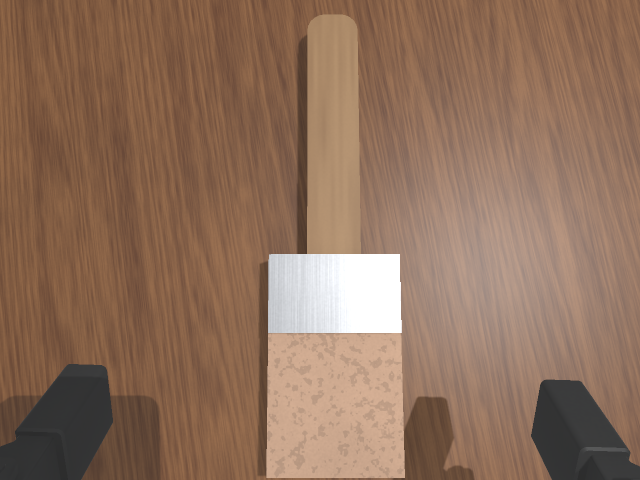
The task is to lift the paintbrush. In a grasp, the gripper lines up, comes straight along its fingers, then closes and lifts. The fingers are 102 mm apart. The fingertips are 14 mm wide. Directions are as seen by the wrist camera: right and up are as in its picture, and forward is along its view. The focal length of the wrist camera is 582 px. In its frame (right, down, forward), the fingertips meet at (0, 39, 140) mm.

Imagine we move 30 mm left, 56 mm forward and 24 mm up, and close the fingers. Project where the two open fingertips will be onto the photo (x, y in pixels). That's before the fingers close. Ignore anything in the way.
(80, 280) and (383, 289)

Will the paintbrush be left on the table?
Yes.

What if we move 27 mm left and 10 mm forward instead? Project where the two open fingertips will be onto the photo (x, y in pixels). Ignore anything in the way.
(19, 384) and (413, 397)

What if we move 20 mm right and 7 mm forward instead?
(201, 387) and (605, 400)

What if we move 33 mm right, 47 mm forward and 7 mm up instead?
(265, 334) and (583, 344)

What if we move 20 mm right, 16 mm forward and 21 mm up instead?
(207, 301) and (588, 312)
